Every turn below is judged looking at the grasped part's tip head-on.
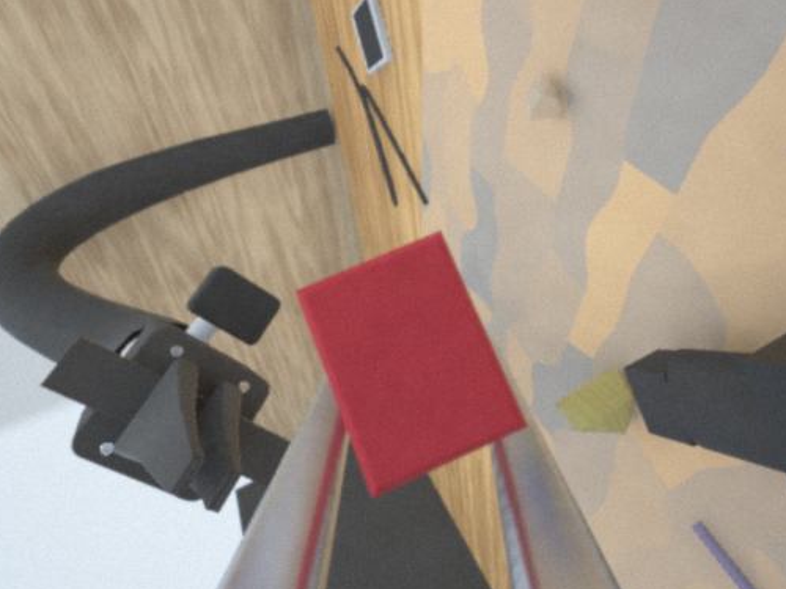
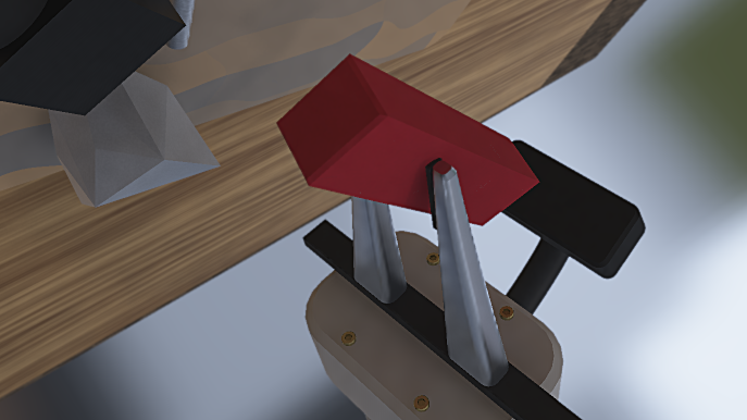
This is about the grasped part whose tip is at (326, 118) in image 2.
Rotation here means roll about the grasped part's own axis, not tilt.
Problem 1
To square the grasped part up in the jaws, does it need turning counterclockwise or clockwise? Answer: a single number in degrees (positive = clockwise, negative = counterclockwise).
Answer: -23

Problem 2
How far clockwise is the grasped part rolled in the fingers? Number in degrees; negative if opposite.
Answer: +23

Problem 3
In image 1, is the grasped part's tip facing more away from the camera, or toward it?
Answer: Away
